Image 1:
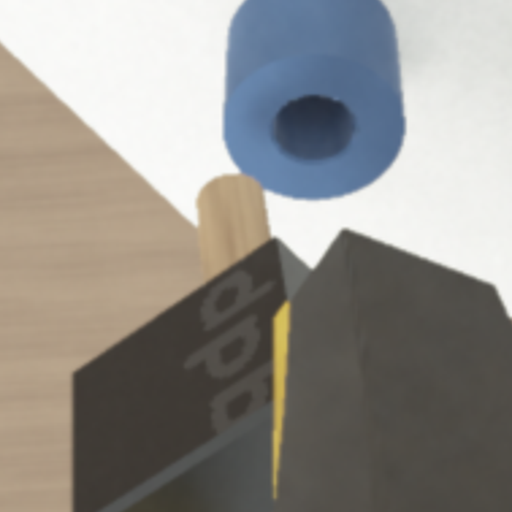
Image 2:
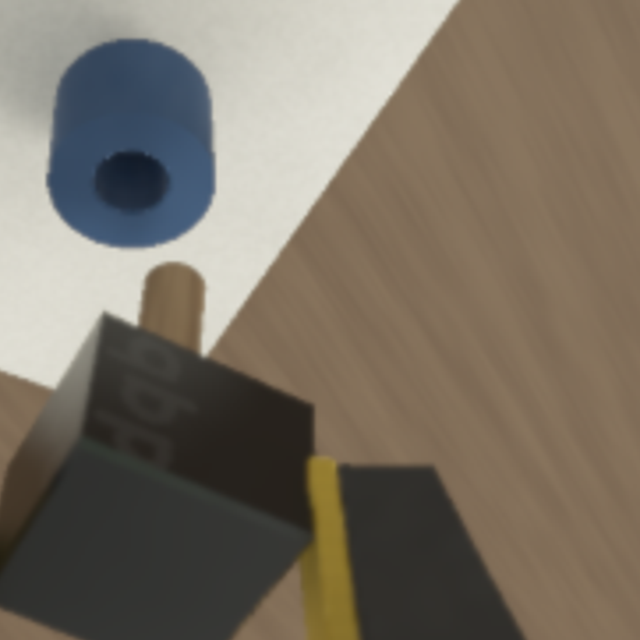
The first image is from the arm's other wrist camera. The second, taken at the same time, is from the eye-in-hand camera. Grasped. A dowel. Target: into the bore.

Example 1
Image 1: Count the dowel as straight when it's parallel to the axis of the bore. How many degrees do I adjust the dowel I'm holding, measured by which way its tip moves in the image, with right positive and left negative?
6°
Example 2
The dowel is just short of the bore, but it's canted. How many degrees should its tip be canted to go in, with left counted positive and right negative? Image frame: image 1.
-6°
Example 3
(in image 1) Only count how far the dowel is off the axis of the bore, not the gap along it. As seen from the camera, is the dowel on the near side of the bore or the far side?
far
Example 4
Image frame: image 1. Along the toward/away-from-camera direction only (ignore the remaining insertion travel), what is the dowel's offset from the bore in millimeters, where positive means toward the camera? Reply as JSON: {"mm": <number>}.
{"mm": -1.1}
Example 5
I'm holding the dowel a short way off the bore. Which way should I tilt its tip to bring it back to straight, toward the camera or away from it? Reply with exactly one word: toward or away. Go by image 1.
toward
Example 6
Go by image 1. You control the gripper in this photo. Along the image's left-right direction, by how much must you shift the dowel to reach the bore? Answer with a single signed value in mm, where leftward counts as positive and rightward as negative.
-6.6 mm
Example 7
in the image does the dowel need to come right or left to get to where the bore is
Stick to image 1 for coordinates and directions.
right
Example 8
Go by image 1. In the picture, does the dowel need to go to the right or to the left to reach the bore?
It needs to go to the right.
